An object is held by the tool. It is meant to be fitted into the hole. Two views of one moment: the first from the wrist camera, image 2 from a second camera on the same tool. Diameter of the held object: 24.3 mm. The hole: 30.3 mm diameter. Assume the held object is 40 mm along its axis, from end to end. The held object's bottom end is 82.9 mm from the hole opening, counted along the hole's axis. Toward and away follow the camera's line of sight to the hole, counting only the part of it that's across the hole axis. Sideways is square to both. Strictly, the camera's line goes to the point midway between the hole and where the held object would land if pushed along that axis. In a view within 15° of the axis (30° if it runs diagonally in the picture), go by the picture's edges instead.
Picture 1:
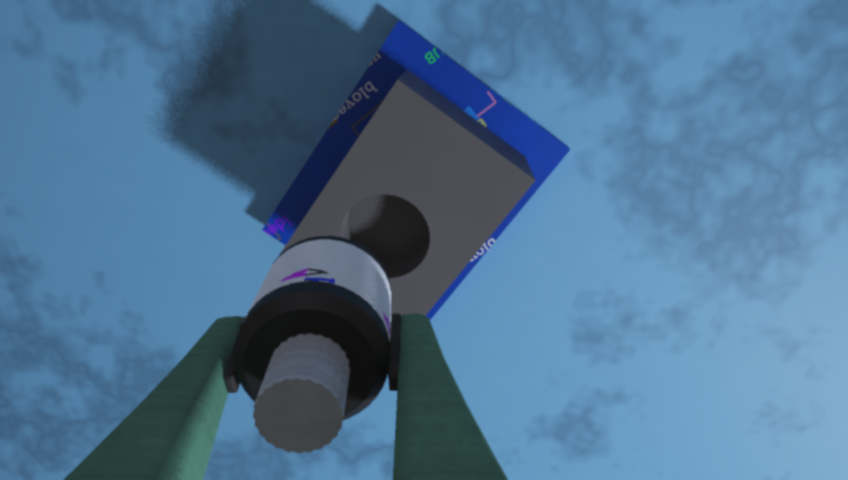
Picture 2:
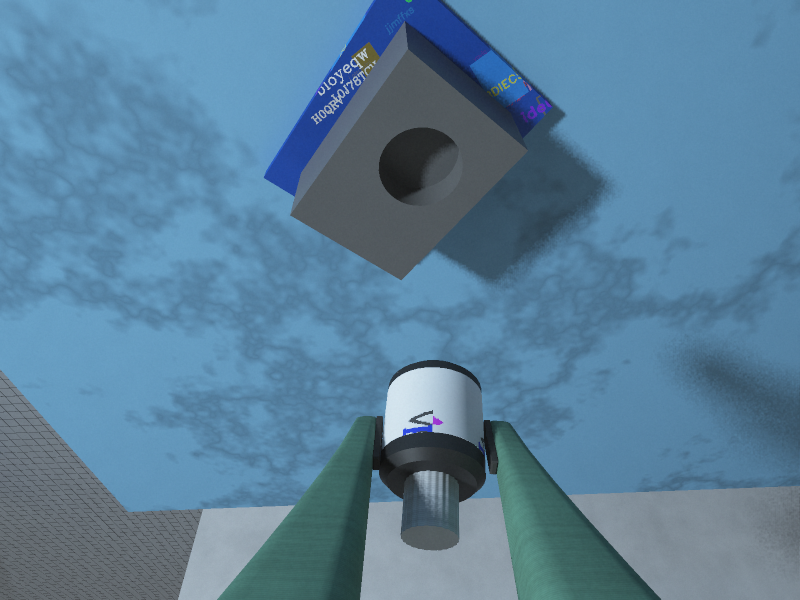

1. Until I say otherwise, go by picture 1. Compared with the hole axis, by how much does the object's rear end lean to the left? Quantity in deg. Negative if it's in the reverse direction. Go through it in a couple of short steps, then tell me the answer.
Leading end at (329, 289)
30 mm back along its center line: (308, 374)
If it were straight, that would be at (289, 375)
The difference has a component of 17.5 px to the right
At about 6.65 px/mm, that's 17.5 / 6.65 = 2.6 mm
Its rear end leans asin(2.6 / 30) = 5° that way, so its leading end points to the left
Final answer: -5
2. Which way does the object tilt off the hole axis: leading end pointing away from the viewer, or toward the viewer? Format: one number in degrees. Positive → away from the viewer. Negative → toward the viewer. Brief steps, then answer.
Leading end at (329, 289)
30 mm back along its center line: (308, 374)
If it were straight, that would be at (289, 375)
The difference has a component of 6.7 px toward the viewer
At about 5.54 px/mm, that's 6.7 / 5.54 = 1.2 mm
Its rear end leans asin(1.2 / 30) = 2° that way, so its leading end points away from the viewer
Final answer: +2
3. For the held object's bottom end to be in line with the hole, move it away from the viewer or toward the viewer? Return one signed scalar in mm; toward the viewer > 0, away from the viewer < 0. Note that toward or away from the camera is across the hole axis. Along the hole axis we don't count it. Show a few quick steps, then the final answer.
Picture 1: leading end at (329, 289), hole at (385, 237)
Picture 2: leading end at (434, 385), hole at (420, 168)
Let g be the gap along the axis, d the offset away from picture 1's camera, and s the offset to the right in picture 1
s ≈ -8.1 mm
In picture 1 it looks 13.3 mm out along the axis: 0.37 g + 0.93 d + 0.05 s = 13.3
In picture 2 it looks 55.3 mm out along the axis: 0.45 g - 0.76 d - 0.46 s = 55.3
Solving: g = 83.4 mm, d = -18.5 mm
Final answer: -18.5
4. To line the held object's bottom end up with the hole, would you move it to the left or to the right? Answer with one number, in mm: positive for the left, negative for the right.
-8.1
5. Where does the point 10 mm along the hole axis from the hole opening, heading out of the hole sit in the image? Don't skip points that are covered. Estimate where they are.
(381, 248)
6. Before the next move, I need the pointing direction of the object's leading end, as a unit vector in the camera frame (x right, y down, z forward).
[-0.04, -0.35, 0.94]
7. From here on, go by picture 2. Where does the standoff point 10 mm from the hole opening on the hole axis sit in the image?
(422, 182)
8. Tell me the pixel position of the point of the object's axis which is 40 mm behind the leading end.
(429, 537)
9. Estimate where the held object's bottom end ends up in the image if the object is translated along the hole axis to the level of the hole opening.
(419, 216)
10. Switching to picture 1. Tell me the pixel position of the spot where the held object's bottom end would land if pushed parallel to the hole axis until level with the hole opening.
(381, 180)
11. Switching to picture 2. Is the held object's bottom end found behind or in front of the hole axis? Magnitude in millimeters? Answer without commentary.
behind, 19.8 mm
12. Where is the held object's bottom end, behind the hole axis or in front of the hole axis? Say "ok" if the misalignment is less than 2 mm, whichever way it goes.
behind
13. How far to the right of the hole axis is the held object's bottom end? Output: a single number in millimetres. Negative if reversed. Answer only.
-2.1
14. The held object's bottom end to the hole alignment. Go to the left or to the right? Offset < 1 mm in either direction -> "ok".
right
